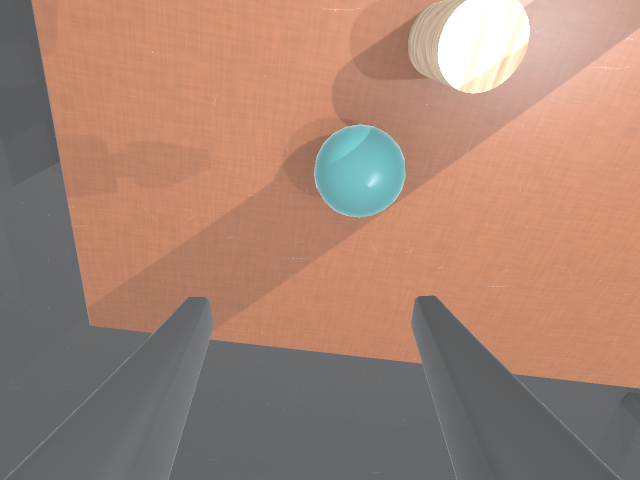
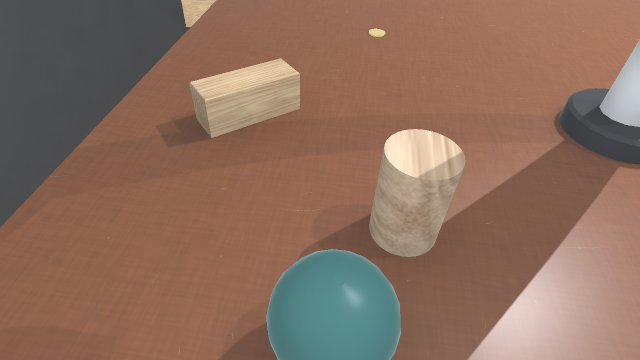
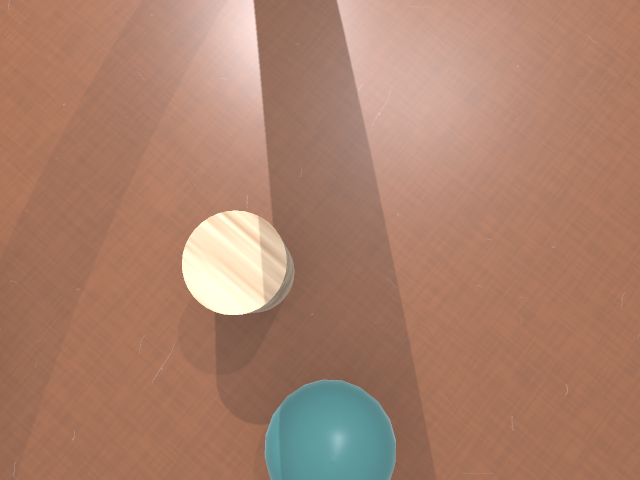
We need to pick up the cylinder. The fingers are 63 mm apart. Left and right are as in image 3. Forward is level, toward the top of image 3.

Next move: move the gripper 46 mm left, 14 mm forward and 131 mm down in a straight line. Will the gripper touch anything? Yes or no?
No
